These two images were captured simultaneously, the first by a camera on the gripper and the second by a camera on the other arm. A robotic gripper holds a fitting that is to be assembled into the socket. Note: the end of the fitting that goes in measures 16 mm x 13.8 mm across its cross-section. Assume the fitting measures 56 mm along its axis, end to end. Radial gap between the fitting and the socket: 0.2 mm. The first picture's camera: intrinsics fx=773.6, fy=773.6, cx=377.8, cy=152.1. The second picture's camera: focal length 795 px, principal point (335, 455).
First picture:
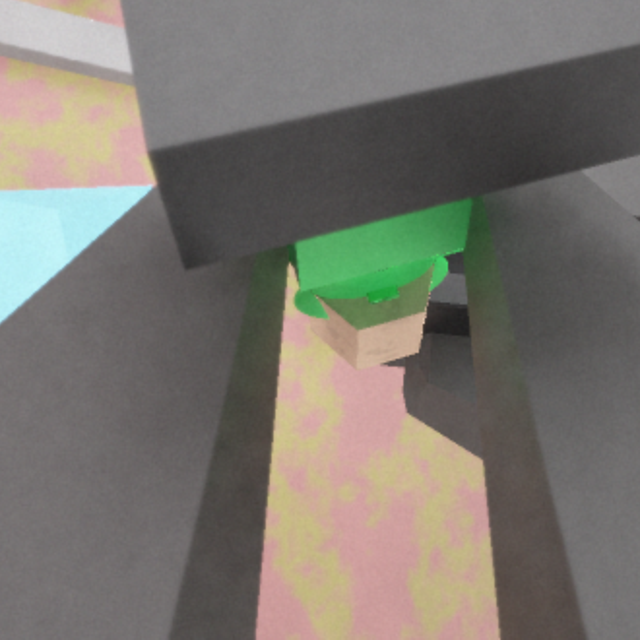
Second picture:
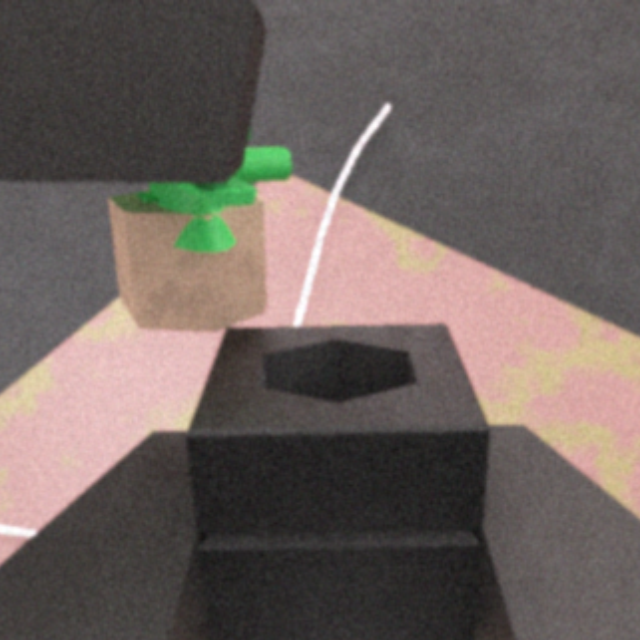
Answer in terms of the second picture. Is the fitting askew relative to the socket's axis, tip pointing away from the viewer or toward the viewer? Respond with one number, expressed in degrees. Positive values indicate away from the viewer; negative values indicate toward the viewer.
+1.2
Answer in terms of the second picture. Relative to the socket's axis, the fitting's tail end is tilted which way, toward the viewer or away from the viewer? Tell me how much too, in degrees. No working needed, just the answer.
toward, 1.2 deg
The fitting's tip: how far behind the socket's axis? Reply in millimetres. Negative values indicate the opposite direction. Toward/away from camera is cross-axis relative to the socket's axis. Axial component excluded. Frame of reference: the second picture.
+16
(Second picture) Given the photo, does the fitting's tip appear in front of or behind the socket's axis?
behind
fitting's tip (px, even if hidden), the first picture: (370, 315)
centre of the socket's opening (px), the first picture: (481, 231)
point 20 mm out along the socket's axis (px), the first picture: (500, 144)
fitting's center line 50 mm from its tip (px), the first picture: (384, 18)
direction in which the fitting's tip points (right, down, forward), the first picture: [-0.03, 0.63, 0.77]
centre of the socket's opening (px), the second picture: (336, 368)
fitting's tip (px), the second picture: (193, 310)
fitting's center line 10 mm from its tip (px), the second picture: (186, 215)
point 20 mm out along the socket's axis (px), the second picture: (332, 135)
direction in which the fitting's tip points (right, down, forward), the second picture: [-0.01, 0.88, 0.47]
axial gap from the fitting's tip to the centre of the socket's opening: 1 mm
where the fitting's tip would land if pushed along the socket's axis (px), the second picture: (195, 323)
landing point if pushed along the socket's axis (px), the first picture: (370, 320)
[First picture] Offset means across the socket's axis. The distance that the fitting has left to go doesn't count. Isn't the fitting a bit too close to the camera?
Yes
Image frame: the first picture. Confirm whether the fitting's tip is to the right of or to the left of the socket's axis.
left
